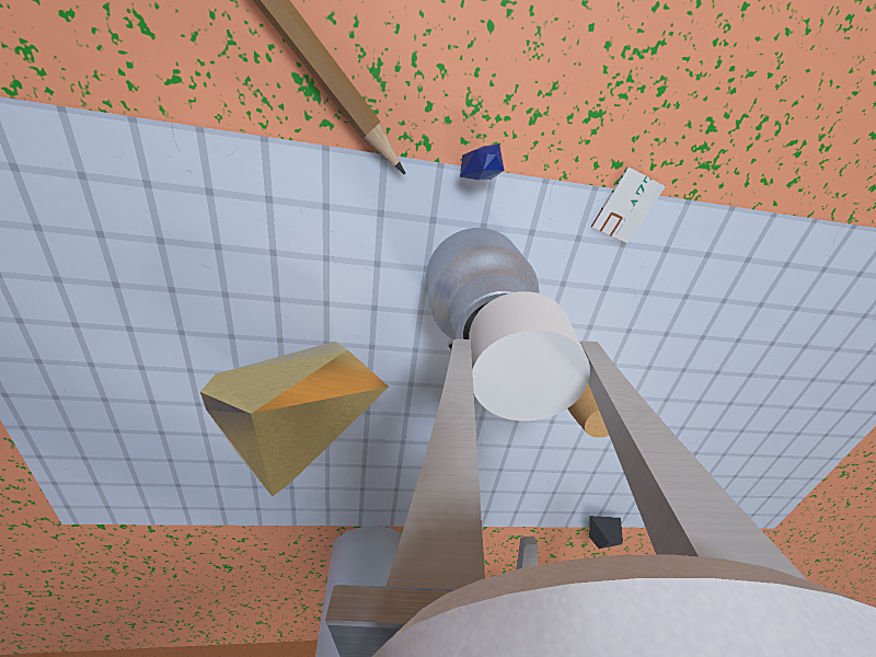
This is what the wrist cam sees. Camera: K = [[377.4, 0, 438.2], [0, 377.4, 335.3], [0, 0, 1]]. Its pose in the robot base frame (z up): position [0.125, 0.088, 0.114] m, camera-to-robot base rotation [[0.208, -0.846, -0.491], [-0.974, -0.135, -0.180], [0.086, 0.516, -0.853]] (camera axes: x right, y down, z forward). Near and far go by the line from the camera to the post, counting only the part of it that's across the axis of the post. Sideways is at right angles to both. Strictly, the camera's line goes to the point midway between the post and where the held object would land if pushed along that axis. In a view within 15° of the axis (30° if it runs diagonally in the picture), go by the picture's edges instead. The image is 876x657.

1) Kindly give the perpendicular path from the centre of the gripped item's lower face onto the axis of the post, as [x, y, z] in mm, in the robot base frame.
[-1.6, 7.4, 0.0]
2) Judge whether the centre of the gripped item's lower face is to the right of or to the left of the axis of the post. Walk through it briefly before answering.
Leading end at (518, 335), post at (498, 332)
Gap along the axis ≈ 3.8 mm
Pushed straight on, it lands at (516, 331)
Its miss has a component of 16.1 px right
Scale that way ≈ 2.4 px/mm
Offset = 16.1 / 2.4 = 6.7 mm
Answer: Right
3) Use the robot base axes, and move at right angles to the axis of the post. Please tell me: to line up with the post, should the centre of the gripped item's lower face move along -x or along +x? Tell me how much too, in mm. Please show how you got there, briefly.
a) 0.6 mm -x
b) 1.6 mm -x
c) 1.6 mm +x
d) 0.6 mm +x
Move right ≈ -6.7 mm, along [0.63, -0.78, 0.00]
Move to the far side ≈ -3.4 mm, along [-0.78, -0.63, 0.00]
x: -6.7 × 0.63 + -3.4 × -0.78 = -1.6 mm
Answer: b
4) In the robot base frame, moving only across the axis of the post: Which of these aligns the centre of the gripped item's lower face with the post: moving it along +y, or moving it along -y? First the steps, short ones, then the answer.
Move right ≈ -6.7 mm, along [0.63, -0.78, 0.00]
Move to the far side ≈ -3.4 mm, along [-0.78, -0.63, 0.00]
y: -6.7 × -0.78 + -3.4 × -0.63 = 7.4 mm
Answer: +y
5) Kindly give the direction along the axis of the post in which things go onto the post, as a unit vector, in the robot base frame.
[0.00, 0.00, -1.00]
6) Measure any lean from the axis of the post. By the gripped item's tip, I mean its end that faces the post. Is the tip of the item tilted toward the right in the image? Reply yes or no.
yes
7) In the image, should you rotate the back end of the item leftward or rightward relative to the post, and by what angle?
Rightward, 7°
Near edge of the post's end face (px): (482, 298)
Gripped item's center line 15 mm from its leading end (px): (524, 357)
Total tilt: 8°
